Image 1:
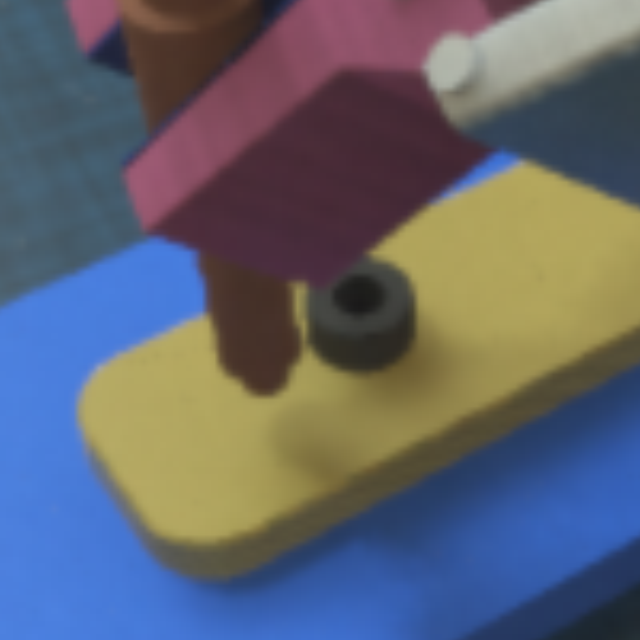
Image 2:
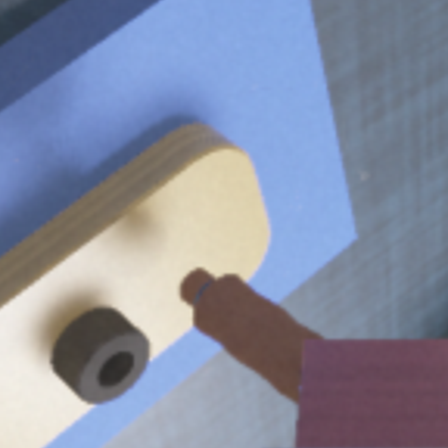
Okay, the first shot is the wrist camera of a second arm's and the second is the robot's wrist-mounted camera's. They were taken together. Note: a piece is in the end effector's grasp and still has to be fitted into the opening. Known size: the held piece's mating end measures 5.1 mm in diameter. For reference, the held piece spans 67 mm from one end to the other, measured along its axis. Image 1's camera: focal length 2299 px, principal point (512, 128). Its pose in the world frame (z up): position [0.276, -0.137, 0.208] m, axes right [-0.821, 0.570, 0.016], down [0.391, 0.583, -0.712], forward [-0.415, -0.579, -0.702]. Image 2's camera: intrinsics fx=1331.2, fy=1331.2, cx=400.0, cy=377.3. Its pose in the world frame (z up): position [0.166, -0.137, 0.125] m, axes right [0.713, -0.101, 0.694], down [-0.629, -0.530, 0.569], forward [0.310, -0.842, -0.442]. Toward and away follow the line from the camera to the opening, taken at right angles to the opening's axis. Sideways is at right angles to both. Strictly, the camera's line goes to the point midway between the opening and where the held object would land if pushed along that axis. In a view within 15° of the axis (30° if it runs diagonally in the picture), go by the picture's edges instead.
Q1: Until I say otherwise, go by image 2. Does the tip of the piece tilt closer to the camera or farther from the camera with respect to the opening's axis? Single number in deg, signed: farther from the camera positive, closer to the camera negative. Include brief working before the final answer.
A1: If it were straight, the piece would be seen about 54° from end-on
It's seen about 56° from end-on
Its tail end leans 56 - 54 = 2° farther from the camera, so its tip points closer to the camera
So: -2

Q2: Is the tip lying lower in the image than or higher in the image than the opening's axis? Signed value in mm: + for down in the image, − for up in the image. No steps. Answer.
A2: -14.9

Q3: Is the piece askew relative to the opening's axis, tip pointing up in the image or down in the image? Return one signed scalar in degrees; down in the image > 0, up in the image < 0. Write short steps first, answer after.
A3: Tip at (192, 283)
10 mm back along its center line: (245, 323)
If it were straight, that would be at (241, 326)
The difference has a component of 4.8 px up in the image
At about 7.82 px/mm, that's 4.8 / 7.82 = 0.6 mm
Its tail end leans asin(0.6 / 10) = 3° that way, so its tip points down in the image
So: +3
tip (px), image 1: (265, 378)
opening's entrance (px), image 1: (359, 295)
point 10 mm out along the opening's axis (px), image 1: (356, 232)
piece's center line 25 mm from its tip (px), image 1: (233, 218)
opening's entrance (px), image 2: (115, 369)
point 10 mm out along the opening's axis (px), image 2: (162, 413)
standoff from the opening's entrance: 0.3 mm
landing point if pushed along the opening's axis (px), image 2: (191, 282)
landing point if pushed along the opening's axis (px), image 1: (266, 380)
